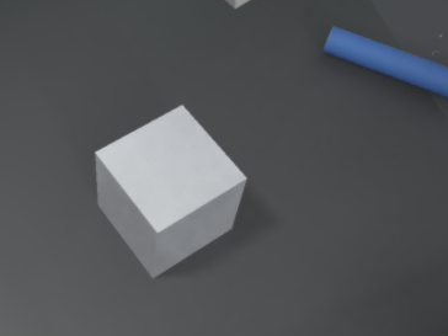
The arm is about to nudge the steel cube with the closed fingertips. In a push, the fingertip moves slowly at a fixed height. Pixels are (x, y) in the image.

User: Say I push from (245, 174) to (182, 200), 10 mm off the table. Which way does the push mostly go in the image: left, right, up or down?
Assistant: left

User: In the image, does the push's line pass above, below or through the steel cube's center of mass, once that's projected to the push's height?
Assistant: Through it

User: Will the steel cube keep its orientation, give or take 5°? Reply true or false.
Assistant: true
